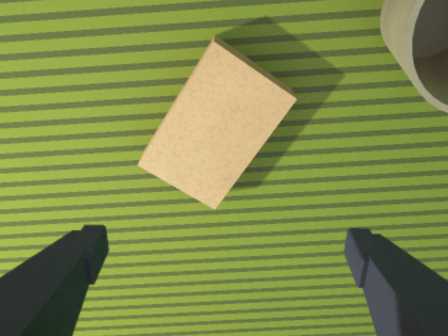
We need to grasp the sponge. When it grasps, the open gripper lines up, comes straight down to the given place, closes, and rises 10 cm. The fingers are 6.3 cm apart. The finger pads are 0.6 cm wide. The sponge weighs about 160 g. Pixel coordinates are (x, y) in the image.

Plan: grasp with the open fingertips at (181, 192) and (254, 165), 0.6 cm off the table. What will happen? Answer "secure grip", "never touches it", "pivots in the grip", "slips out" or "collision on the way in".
slips out
